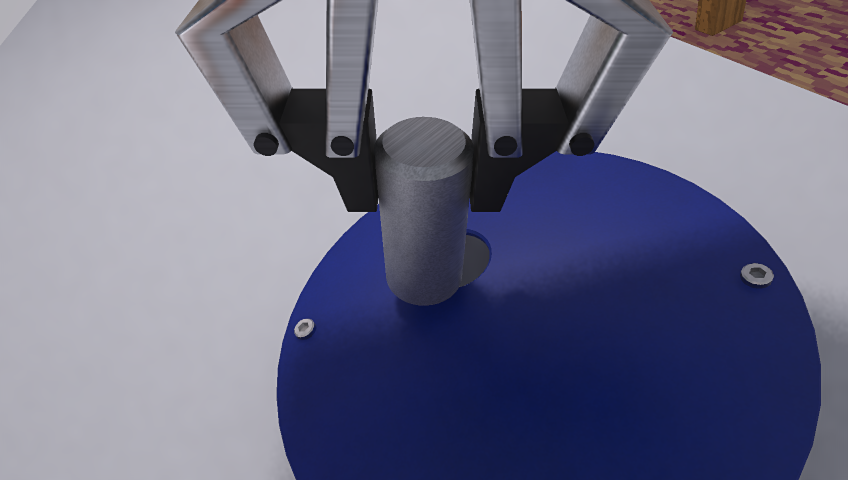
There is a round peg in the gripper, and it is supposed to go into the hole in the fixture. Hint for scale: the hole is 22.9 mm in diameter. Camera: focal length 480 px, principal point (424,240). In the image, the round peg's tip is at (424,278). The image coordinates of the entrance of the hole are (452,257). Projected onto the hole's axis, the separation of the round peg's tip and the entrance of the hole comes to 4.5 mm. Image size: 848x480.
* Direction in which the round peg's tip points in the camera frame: [0.00, 0.67, 0.74]
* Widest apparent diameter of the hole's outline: 73 px
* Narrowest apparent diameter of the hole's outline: 54 px
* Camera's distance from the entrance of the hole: 15.0 cm

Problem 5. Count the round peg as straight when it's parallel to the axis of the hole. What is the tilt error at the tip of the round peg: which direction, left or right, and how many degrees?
Left, 15°

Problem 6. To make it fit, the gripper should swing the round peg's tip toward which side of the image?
Right

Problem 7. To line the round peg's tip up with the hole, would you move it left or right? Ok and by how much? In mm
Right, 10.4 mm

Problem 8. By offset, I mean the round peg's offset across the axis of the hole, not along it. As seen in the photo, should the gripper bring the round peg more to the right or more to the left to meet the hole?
It should bring it more to the right.

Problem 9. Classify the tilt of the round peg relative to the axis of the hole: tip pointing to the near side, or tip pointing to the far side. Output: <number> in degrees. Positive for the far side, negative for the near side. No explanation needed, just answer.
6

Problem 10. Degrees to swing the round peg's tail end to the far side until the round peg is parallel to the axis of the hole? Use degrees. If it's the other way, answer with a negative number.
6
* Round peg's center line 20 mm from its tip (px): (424,231)
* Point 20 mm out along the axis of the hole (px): (436,212)
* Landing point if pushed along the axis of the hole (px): (428,287)

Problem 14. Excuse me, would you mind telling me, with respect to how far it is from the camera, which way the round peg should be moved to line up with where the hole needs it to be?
Farther from the camera

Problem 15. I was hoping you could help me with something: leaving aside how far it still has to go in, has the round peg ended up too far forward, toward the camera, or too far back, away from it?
forward
